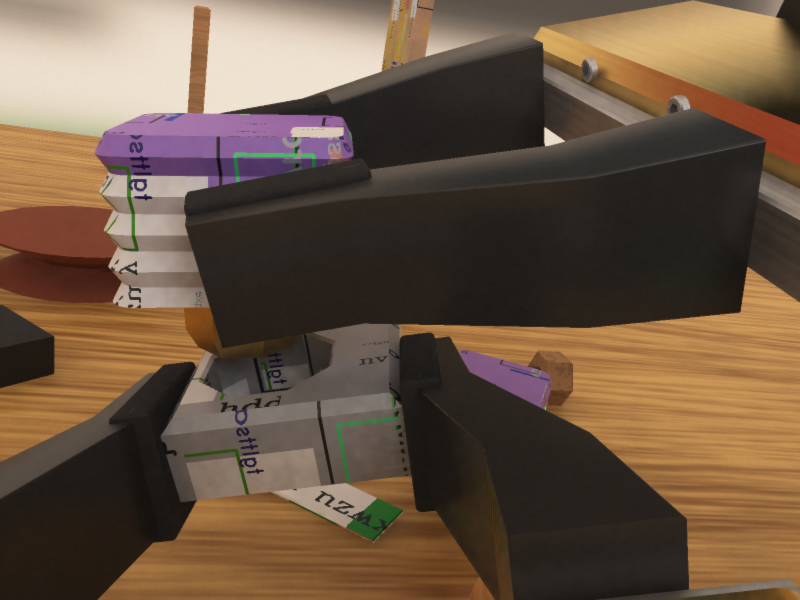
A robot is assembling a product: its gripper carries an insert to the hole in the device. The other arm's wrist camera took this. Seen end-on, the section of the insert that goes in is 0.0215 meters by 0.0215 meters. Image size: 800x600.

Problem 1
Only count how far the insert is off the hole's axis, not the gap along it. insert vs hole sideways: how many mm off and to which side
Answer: 3.1 mm, left
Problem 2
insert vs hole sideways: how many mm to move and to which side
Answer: 3.1 mm, right
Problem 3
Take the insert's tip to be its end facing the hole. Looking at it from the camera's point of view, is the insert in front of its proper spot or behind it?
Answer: behind
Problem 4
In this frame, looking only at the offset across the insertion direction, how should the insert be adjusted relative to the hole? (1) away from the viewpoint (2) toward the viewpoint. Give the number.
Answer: 2
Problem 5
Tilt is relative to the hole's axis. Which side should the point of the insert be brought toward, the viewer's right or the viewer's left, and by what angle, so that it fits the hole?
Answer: The viewer's right, 9°
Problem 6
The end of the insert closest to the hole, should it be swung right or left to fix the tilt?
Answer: It should be swung right.
